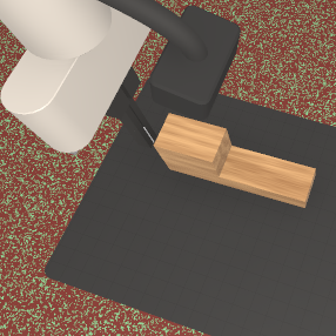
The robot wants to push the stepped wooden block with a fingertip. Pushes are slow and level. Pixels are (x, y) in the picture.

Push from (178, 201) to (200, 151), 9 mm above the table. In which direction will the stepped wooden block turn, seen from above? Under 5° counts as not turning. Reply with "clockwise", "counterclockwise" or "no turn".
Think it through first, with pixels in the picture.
In the picture, it goes mostly up.
The center of mass is at (222, 159). Projected to the push's height, it's at (223, 163).
The push's line passes left of the center of mass.
Pushing up, left of the center of mass, turns it clockwise.
Answer: clockwise
